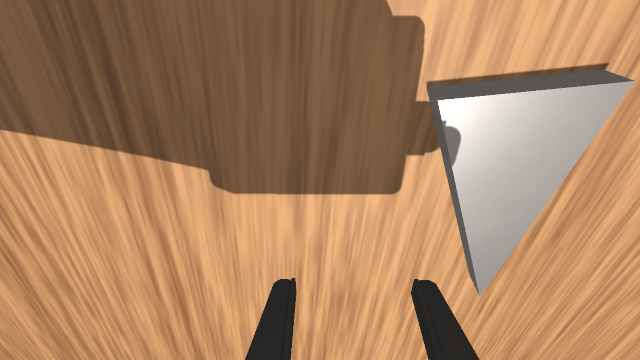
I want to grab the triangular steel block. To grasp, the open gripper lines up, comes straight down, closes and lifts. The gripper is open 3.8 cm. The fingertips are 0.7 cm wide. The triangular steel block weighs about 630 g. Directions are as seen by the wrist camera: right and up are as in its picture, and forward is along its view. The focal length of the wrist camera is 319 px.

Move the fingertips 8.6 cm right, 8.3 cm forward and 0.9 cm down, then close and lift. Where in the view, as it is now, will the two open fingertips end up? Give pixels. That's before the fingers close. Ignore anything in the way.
(452, 253) and (517, 253)

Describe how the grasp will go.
It swings in the fingers, since they grip too far from its center of mass.

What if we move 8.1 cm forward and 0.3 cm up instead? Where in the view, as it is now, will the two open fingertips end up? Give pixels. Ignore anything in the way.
(306, 234) and (371, 234)

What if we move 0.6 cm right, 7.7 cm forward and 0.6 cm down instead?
(316, 251) and (383, 252)

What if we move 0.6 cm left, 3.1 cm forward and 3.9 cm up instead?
(287, 168) and (377, 168)

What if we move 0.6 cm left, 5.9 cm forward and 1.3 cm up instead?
(293, 222) and (367, 222)

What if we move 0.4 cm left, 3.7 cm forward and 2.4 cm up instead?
(292, 203) and (378, 204)

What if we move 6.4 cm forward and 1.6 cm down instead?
(305, 275) and (376, 276)
